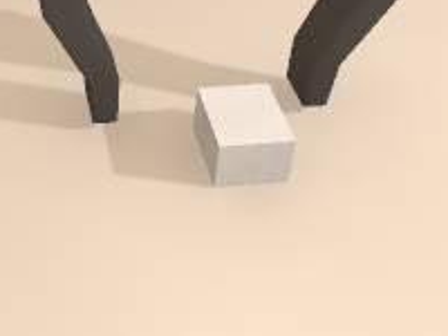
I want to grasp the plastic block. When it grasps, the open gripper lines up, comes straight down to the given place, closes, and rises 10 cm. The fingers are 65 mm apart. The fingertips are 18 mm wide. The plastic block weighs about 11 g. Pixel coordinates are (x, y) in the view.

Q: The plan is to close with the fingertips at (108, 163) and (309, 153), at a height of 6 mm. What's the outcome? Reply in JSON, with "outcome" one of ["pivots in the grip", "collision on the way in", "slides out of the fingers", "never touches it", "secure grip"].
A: {"outcome": "secure grip"}
